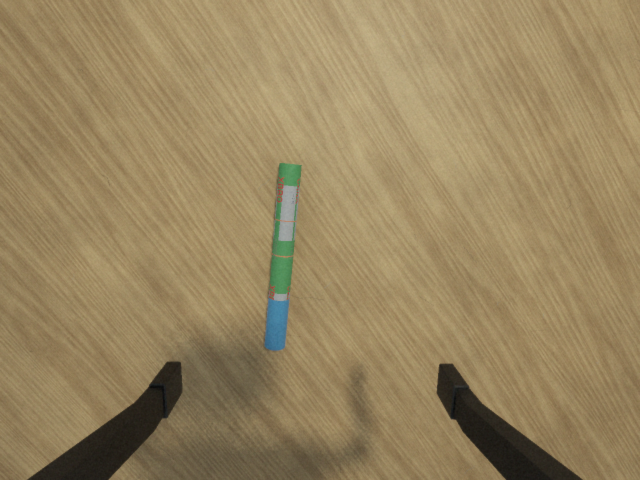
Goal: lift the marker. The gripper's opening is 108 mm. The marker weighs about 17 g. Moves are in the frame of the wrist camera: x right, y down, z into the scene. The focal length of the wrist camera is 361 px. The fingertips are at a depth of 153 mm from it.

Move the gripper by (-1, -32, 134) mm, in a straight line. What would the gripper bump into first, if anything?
The table

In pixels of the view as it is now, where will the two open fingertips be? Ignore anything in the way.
(245, 271) and (380, 273)

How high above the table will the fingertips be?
-6 mm

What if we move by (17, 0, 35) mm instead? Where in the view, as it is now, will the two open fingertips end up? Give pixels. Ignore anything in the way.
(241, 351) and (447, 352)

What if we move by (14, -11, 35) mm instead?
(234, 330) and (441, 332)
